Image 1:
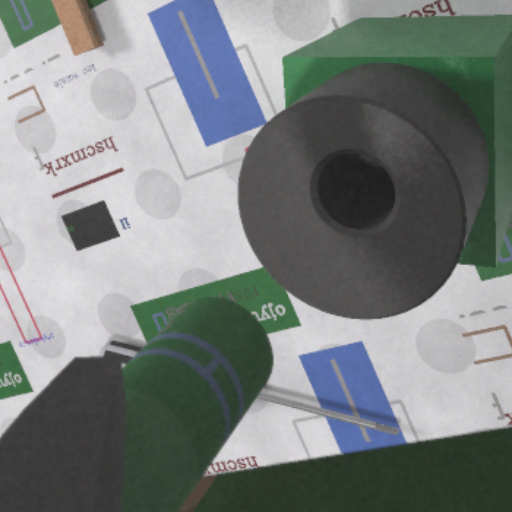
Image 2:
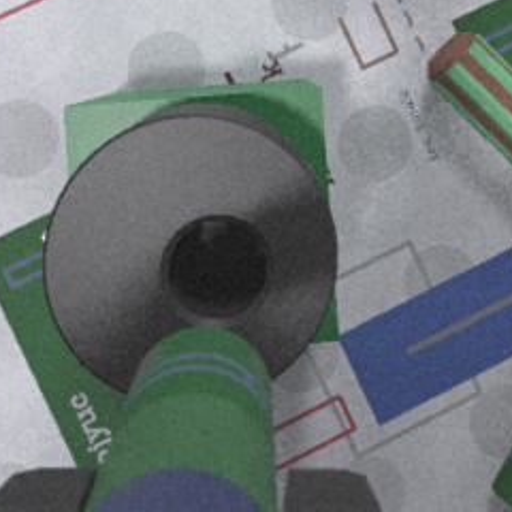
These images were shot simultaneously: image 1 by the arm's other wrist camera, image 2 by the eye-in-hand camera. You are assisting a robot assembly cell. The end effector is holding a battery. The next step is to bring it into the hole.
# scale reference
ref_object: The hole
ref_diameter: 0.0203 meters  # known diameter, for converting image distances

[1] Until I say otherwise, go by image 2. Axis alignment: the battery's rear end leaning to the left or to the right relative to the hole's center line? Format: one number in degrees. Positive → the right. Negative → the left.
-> 0
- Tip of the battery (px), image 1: [222, 347]
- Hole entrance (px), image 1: [354, 193]
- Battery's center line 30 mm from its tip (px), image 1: [127, 460]
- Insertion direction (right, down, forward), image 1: [0.39, -0.22, 0.89]
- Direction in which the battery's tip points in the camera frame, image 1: [0.39, -0.22, 0.89]
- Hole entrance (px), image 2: [217, 271]
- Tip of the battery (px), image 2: [201, 396]
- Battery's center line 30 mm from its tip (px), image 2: [187, 491]
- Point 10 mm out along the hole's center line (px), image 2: [215, 282]
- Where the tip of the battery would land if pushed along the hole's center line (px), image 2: [221, 271]
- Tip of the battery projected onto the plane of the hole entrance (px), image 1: [353, 190]
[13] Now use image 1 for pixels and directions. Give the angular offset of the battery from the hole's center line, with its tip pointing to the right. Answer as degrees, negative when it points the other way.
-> 0
